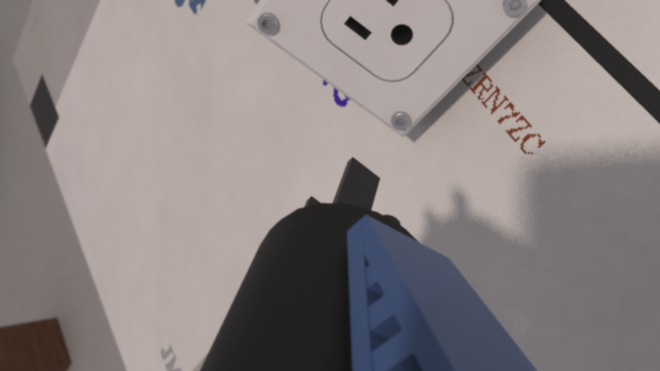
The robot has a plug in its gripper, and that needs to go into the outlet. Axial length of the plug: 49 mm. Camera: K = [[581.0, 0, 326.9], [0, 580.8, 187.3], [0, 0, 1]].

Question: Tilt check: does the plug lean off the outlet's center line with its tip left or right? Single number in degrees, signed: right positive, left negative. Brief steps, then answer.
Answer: Tip at [364, 204]
30 mm back along its center line: [325, 333]
If it were straight, that would be at [344, 333]
The difference has a component of 18.8 px left
At about 6.95 px/mm, that's 18.8 / 6.95 = 2.7 mm
Its back end leans asin(2.7 / 30) = 5° that way, so its tip points right
So: 5

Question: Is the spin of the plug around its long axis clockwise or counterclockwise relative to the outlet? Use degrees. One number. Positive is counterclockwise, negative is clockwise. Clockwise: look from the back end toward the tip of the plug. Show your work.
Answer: Across its tip, its midline runs from [329, 178] to [397, 229]
Matched to the outlet, that would run from [329, 178] to [398, 229]
So it's rolled about 1° clockwise
So: -1

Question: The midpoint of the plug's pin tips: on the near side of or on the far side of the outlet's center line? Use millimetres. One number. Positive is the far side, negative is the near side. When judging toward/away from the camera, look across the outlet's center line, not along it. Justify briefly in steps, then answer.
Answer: Tip at [364, 204], outlet at [385, 22]
Gap along the axis ≈ 76.4 mm
Pushed straight in, it lands at [389, 40]
Its miss has a component of 17.9 px to the far side
Scale that way ≈ 3.37 px/mm
Offset = 17.9 / 3.37 = 5.3 mm
So: 5.3

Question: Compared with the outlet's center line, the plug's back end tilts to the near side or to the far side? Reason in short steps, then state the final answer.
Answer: Tip at [364, 204]
30 mm back along its center line: [325, 333]
If it were straight, that would be at [344, 333]
The difference has a component of 4.4 px to the far side
At about 4.46 px/mm, that's 4.4 / 4.46 = 1.0 mm
Its back end leans asin(1.0 / 30) = 2° that way, so its tip points to the near side
So: far side

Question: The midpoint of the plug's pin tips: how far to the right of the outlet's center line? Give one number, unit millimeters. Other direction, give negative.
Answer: 1.8

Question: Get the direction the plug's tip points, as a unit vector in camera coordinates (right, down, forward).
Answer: [0.24, -0.60, 0.76]

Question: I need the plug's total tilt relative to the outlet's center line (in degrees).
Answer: 6
